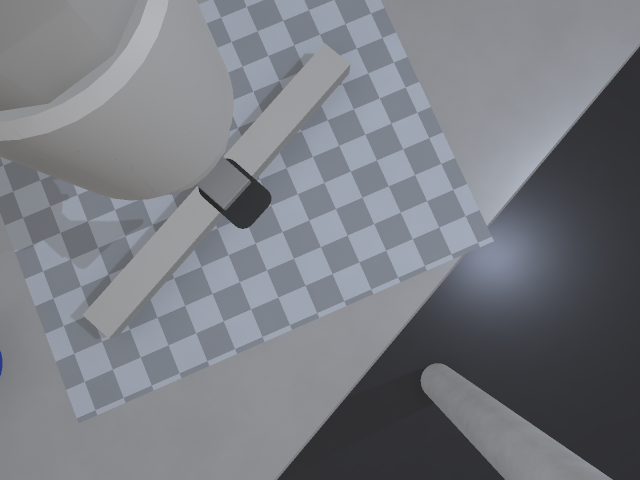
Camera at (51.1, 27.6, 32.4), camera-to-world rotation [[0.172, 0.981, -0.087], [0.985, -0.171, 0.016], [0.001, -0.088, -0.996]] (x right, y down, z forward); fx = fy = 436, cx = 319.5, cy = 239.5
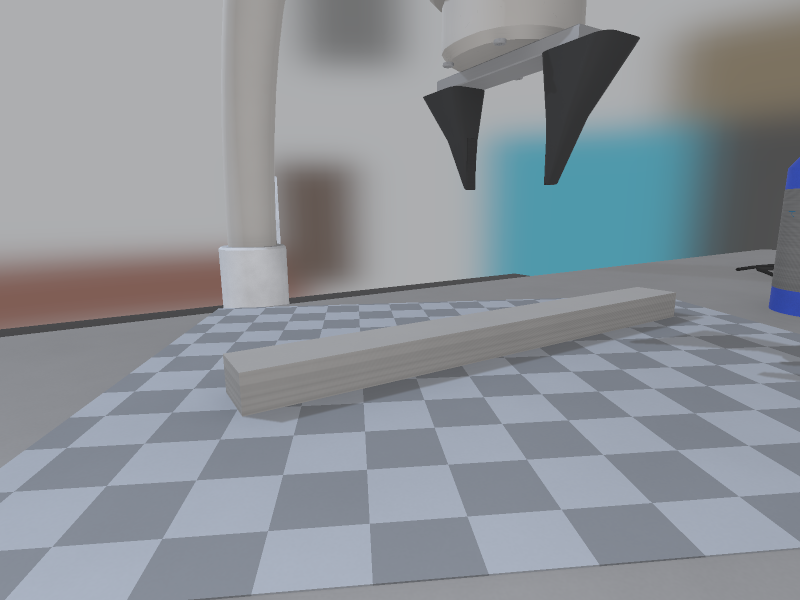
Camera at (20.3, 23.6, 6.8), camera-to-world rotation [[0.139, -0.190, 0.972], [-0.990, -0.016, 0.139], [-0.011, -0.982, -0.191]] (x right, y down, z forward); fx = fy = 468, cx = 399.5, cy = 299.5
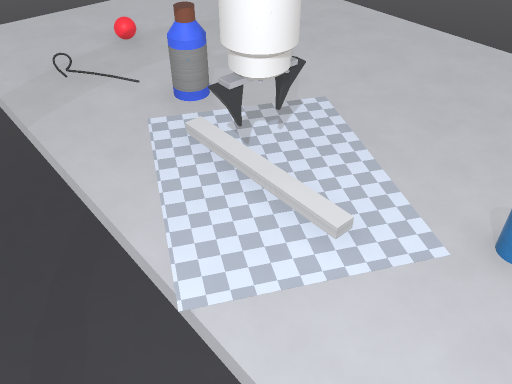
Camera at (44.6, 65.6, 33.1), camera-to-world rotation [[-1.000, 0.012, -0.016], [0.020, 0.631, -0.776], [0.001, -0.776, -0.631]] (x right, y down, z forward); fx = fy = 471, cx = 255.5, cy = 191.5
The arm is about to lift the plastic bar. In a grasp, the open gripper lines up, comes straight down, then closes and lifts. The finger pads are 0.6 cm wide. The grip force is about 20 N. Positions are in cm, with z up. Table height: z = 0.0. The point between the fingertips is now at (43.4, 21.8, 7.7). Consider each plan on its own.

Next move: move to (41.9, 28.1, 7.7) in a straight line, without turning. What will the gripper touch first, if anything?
Nothing

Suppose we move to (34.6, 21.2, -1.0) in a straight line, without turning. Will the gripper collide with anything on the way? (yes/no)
yes

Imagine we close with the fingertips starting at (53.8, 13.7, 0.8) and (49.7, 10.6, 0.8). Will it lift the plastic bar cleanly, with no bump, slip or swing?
Yes.

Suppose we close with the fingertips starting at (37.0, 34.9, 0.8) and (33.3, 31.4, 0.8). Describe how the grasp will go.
The fingers miss it, and close on air.

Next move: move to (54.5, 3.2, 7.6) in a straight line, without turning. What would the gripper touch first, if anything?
The bottle

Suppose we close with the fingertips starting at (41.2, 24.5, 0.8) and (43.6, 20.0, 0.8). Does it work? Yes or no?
No

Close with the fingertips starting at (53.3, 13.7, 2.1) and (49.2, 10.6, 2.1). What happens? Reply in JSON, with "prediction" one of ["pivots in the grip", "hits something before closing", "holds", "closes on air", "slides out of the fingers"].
{"prediction": "closes on air"}

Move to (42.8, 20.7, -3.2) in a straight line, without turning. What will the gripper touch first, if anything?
The table

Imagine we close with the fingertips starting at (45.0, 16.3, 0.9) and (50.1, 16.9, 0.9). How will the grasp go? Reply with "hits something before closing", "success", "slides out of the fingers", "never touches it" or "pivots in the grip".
pivots in the grip
